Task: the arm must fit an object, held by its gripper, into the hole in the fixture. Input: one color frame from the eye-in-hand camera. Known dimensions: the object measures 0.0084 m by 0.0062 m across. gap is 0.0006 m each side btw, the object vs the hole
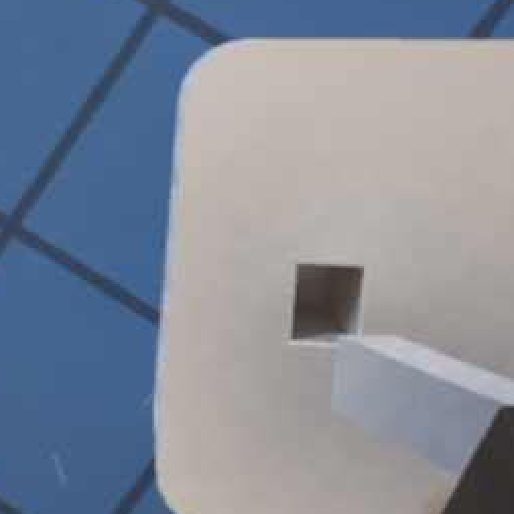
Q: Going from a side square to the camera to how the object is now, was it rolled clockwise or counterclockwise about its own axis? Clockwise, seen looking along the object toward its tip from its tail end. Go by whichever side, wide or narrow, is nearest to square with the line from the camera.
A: Counterclockwise
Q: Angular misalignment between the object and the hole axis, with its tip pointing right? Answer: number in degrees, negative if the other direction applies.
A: -18
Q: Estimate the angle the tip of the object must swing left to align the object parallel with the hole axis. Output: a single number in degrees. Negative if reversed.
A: -18
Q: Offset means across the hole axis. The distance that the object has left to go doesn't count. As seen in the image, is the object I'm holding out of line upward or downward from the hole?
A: downward
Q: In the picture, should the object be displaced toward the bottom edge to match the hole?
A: No
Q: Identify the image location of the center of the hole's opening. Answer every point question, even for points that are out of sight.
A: (326,304)
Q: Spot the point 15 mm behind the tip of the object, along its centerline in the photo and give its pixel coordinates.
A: (434,405)
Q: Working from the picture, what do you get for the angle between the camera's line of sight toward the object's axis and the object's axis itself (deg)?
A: 29°
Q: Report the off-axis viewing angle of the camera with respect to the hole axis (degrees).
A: 12°
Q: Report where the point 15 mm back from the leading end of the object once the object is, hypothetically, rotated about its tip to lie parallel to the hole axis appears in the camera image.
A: (384,405)
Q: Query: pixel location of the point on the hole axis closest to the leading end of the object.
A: (343,328)
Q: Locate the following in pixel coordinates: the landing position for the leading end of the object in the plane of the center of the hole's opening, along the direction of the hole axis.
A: (344,346)
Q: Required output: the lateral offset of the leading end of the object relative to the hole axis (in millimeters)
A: 5 mm
